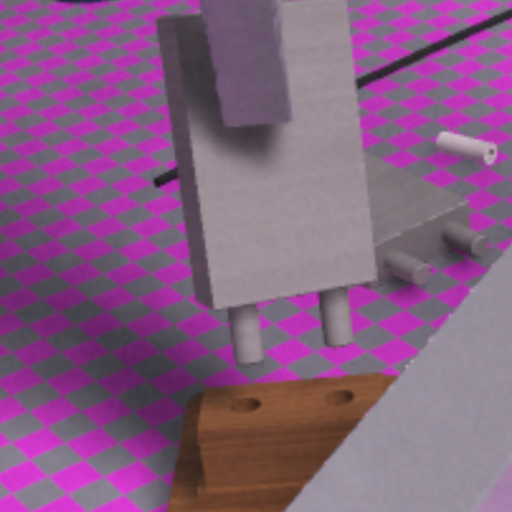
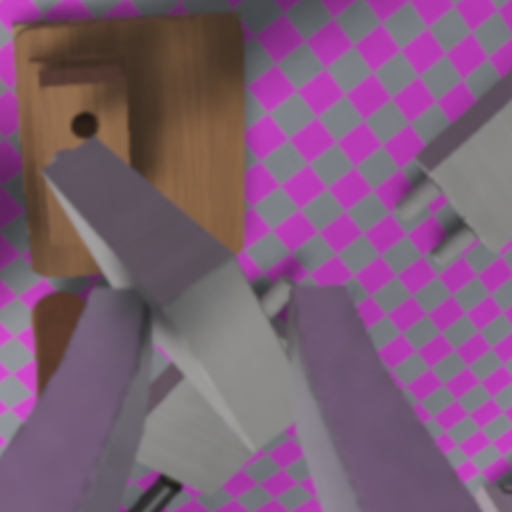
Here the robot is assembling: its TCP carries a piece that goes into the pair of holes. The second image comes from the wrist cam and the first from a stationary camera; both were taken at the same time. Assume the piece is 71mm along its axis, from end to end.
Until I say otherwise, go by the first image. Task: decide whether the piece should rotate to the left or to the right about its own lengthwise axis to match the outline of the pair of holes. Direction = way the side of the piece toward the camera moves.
Left
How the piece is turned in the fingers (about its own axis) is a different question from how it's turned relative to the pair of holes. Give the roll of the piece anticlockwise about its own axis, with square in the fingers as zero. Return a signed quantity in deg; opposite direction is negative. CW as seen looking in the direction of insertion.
25
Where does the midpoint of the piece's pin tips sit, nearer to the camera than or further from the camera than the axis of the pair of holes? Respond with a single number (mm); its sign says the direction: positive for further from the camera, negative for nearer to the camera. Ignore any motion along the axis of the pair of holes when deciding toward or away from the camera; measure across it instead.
-1.8
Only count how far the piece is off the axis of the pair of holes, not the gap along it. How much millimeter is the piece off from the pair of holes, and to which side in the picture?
2.0 mm to the right
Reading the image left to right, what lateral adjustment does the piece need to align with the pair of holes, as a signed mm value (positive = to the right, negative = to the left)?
-2.0 mm
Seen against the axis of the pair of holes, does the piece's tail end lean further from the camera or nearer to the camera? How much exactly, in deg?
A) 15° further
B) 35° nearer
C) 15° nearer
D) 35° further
A
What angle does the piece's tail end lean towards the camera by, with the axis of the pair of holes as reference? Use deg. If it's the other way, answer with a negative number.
-15
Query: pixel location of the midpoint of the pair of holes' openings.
[292, 401]
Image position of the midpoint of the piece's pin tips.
[294, 353]
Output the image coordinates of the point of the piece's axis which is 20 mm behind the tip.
[283, 260]
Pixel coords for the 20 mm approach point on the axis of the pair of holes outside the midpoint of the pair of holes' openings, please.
[280, 318]
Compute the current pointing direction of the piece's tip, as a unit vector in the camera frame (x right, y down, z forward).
[0.10, 0.95, 0.30]
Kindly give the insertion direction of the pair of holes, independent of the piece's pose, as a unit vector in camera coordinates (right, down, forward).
[0.09, 0.84, 0.53]
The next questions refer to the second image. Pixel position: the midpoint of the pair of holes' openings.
[87, 166]
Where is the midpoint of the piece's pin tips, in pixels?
[85, 197]
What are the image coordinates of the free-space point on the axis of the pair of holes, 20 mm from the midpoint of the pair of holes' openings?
[95, 202]
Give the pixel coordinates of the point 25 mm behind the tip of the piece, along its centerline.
[128, 243]
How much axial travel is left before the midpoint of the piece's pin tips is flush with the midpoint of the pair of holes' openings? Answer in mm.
12.3 mm
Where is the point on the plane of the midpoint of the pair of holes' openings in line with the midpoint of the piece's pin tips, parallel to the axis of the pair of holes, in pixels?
[81, 176]
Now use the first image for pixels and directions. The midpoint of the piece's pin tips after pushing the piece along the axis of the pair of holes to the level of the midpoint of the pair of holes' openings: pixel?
[301, 404]
